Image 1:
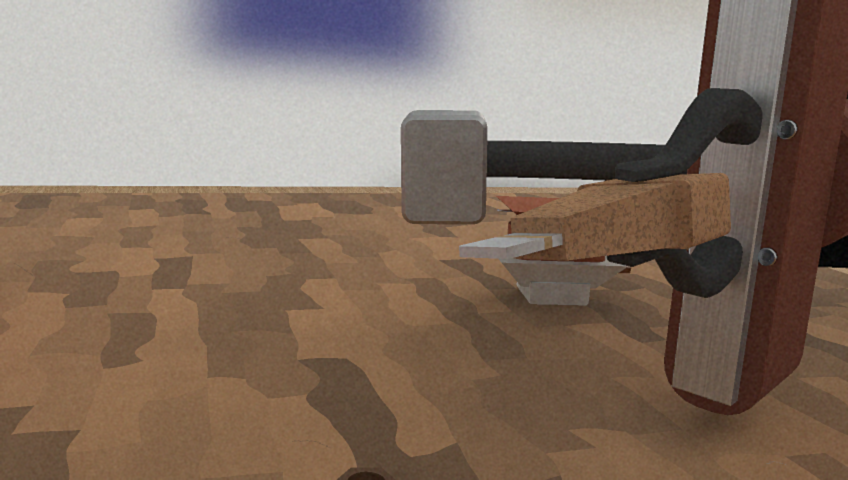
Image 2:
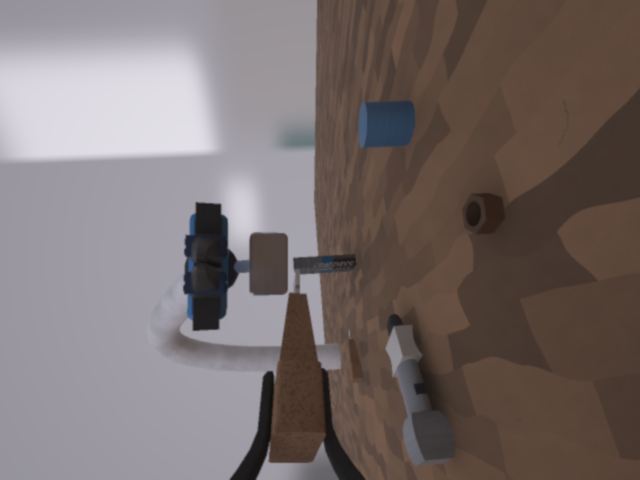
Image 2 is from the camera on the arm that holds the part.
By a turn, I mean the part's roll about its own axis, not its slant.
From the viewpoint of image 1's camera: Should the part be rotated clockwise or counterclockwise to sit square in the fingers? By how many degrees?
Clockwise, 10 degrees

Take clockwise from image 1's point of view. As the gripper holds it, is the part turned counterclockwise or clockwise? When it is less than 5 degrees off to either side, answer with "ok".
Counterclockwise

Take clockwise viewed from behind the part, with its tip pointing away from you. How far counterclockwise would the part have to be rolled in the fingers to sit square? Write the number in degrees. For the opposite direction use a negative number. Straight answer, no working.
10

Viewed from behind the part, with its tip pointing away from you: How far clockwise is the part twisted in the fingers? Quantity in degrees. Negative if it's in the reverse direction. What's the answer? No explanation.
10
